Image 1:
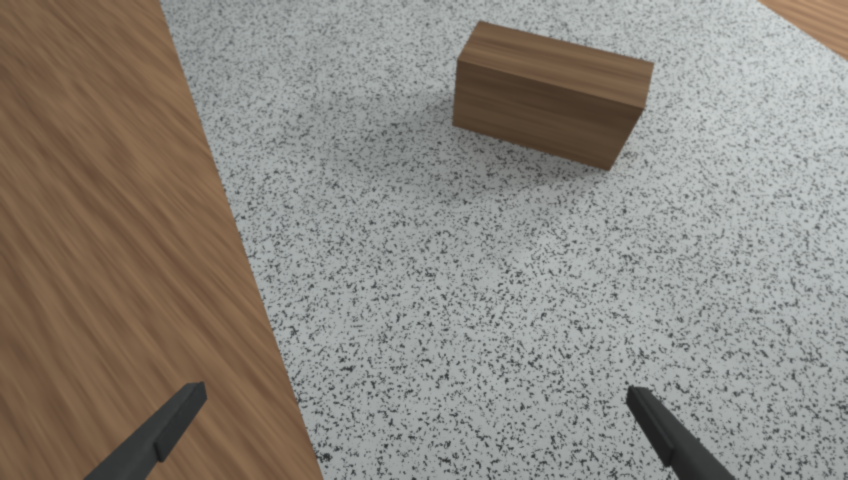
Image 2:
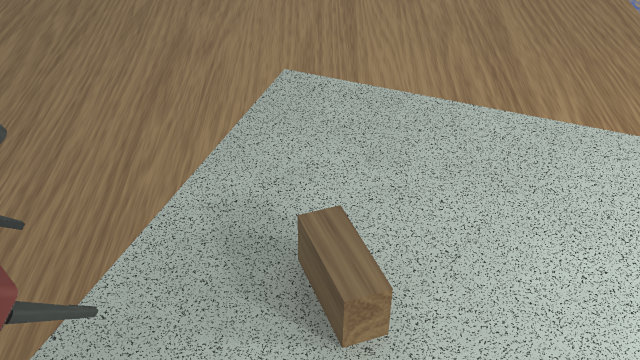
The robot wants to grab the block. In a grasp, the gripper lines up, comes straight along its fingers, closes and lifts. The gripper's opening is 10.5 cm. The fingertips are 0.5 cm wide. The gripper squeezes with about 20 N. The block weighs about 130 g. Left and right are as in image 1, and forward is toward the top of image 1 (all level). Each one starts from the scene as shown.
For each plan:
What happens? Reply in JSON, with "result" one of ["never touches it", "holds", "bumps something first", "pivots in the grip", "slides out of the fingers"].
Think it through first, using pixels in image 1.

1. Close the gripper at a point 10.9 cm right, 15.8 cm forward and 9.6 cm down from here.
Open fingertips: [512, 157] and [683, 158]
Their height above the table: 0.9 cm
Way in: clear.
The fingers overlap it by 0.5 cm from their tips.
They meet a corner or a slope.
That's too steep for friction to hold.
Answer: {"result": "slides out of the fingers"}

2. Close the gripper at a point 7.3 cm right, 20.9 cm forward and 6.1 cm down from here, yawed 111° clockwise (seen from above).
Open fingertips: [517, 112] and [560, 6]
Their height above the table: 4.4 cm
Way in: clear.
The fingers overlap it by 1.5 cm from their tips.
Width at the pads: 4.0 cm
Once gripped, the pads press on it about 5° from head-on.
Weight: about 130 g
Center of mass: [544, 96]
The pads can hold that.
Answer: {"result": "holds"}

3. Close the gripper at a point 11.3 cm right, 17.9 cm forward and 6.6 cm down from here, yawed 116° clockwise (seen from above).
Open fingertips: [591, 159] and [636, 44]
Their height above the table: 3.9 cm
Way in: clear.
The fingers overlap it by 2.3 cm from their tips.
Width at the pads: 4.0 cm
Once gripped, the pads press on it head-on.
Weight: about 130 g
Center of mass: [544, 96]
The pads can hold that.
Answer: {"result": "holds"}

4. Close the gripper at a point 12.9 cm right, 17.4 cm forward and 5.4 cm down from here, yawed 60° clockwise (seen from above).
Open fingertips: [591, 33] and [730, 147]
Their height above the table: 5.2 cm
Way in: clear.
The fingers overlap it by 0.4 cm from their tips.
They meet a corner or a slope.
That's too steep for friction to hold.
Answer: {"result": "slides out of the fingers"}

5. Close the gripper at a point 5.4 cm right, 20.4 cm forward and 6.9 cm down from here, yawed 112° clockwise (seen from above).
Open fingertips: [480, 129] and [532, 22]
Their height above the table: 3.7 cm
Way in: clear.
The fingers overlap it by 2.7 cm from their tips.
Width at the pads: 3.9 cm
Once gripped, the pads press on it head-on.
Weight: about 130 g
Center of mass: [544, 96]
The pads can hold that.
Answer: {"result": "holds"}

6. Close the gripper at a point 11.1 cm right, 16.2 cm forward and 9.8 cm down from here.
Open fingertips: [514, 155] and [682, 156]
Their height above the table: 0.7 cm
Way in: clear.
The fingers overlap it by 1.1 cm from their tips.
They meet a corner or a slope.
That's too steep for friction to hold.
Answer: {"result": "slides out of the fingers"}

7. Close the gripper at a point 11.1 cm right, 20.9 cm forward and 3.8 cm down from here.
Open fingertips: [524, 19] and [712, 20]
Their height above the table: 6.7 cm
Way in: clear.
Between the pads: nothing. They close 1.7 cm to the side of it.
Answer: {"result": "never touches it"}

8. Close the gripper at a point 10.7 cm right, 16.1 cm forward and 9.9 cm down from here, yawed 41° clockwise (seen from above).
Open fingertips: [522, 117] and [670, 202]
Their height above the table: 0.7 cm
Way in: a finger hits the block at [504, 109].
Answer: {"result": "bumps something first"}
